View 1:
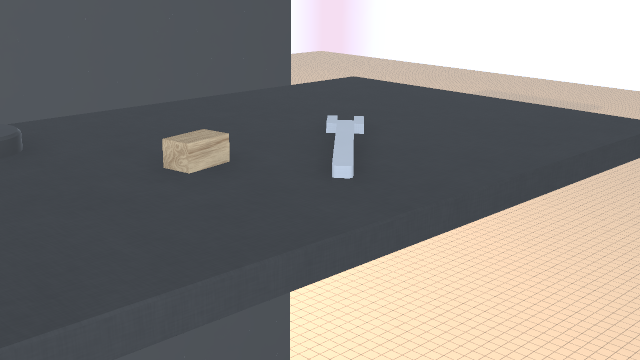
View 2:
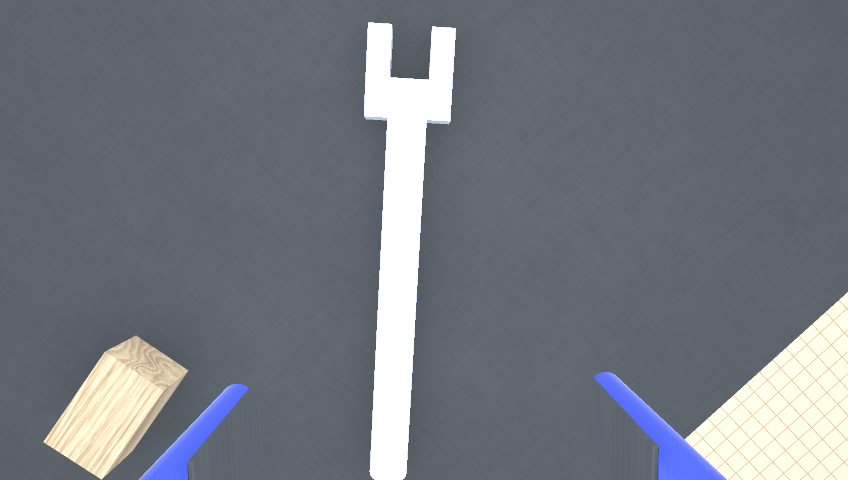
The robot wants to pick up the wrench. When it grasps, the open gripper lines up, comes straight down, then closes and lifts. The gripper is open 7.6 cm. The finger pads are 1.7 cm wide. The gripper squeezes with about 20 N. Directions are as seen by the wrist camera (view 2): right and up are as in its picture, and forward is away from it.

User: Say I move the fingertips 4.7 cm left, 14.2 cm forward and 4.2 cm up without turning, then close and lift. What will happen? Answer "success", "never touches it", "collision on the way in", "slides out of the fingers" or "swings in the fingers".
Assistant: collision on the way in

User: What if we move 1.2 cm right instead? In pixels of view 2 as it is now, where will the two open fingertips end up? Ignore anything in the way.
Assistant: [310, 415] and [632, 405]

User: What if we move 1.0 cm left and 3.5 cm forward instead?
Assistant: [265, 376] and [516, 368]
